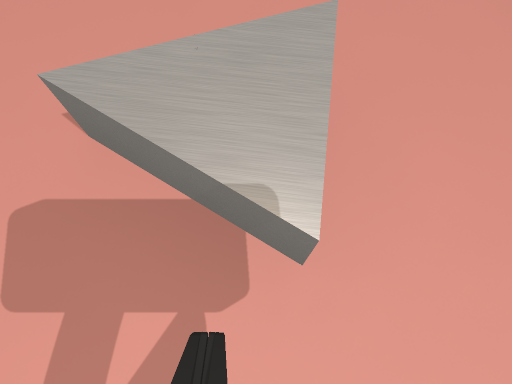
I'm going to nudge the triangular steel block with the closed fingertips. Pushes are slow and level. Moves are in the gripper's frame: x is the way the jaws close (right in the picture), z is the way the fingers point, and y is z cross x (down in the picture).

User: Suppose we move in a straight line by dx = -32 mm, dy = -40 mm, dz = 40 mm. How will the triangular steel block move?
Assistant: It slides, and turns clockwise by about 5° (seen from above).

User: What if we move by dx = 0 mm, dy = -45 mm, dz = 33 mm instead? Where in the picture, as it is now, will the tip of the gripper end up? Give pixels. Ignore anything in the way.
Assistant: (215, 93)
